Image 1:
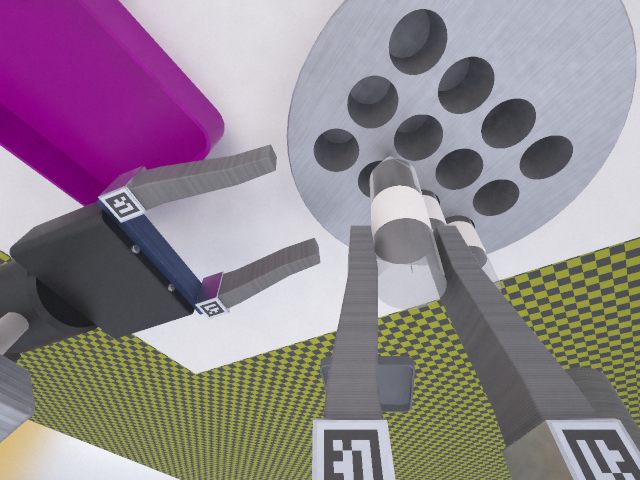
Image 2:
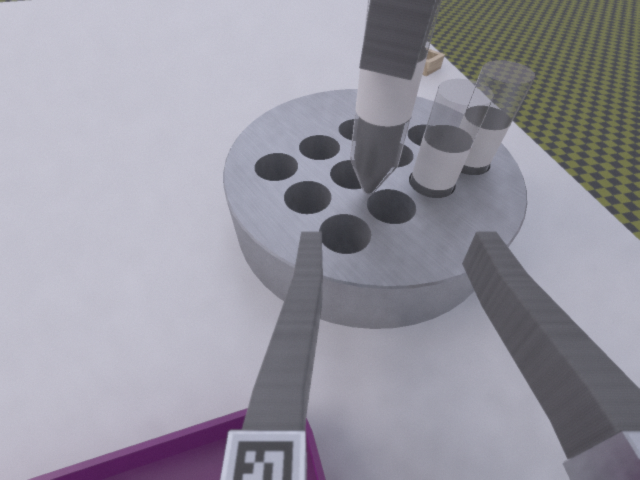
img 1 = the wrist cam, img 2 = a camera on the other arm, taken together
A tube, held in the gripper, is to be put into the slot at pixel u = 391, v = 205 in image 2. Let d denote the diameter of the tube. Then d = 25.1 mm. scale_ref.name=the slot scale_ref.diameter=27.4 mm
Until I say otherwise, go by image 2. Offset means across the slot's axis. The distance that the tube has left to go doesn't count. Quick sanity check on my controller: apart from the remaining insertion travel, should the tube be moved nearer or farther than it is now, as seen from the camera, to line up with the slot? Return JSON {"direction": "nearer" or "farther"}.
{"direction": "nearer"}
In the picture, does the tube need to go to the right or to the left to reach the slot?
It needs to go to the right.
